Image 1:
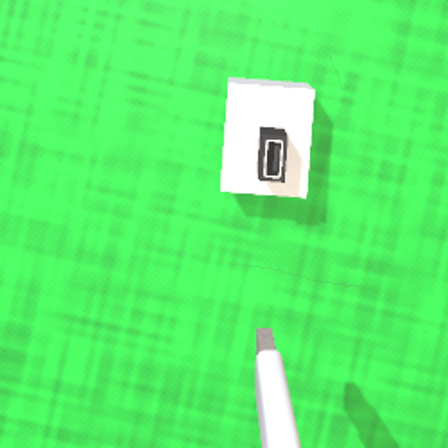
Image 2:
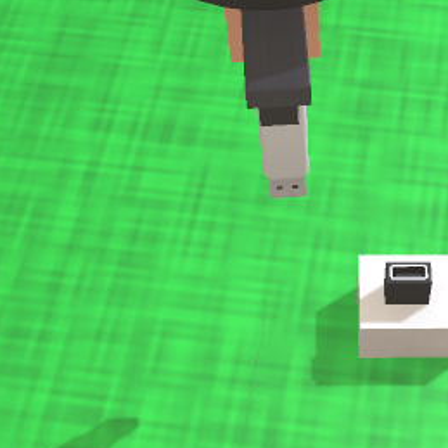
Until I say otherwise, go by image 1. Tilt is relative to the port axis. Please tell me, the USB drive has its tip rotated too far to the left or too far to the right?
Too far to the left.
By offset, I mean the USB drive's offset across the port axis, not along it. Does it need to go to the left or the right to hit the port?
right
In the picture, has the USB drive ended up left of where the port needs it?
Yes
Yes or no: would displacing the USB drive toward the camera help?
Yes
